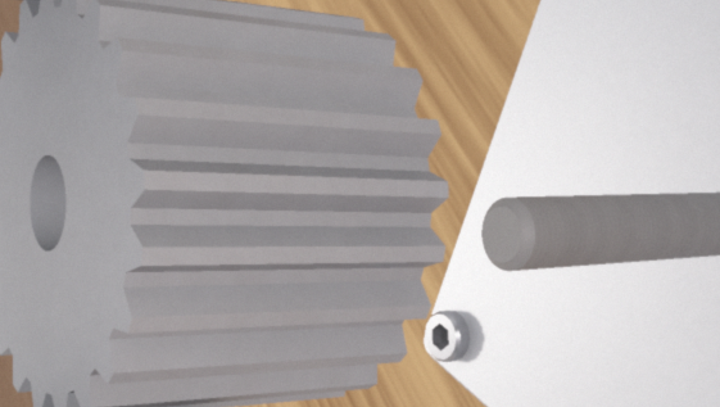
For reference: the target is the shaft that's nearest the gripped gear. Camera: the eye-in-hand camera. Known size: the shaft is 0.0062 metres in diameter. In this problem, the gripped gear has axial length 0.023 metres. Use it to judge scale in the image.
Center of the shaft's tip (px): [501, 234]
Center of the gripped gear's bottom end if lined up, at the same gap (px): [356, 241]
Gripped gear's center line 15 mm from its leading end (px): [150, 205]
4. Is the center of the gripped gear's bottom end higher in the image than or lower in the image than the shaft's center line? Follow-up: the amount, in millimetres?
Higher, 2.6 mm
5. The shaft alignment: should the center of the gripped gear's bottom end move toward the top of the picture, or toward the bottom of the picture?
Down
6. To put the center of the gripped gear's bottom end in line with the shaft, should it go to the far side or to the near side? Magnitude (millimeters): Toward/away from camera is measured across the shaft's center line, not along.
Near side, 3.7 mm
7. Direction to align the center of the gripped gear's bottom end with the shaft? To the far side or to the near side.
Near side
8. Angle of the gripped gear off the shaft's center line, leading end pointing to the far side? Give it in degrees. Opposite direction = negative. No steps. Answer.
-2
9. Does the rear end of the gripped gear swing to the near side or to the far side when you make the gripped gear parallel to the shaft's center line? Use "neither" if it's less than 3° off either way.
neither
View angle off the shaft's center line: 45°
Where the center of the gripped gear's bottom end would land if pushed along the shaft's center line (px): [468, 204]
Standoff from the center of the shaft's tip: 15.3 mm
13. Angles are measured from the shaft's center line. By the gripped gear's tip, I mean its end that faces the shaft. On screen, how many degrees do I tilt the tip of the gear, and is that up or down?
2°, up
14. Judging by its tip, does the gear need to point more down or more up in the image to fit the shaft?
up
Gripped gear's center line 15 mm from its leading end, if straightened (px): [154, 212]
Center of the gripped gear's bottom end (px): [325, 208]
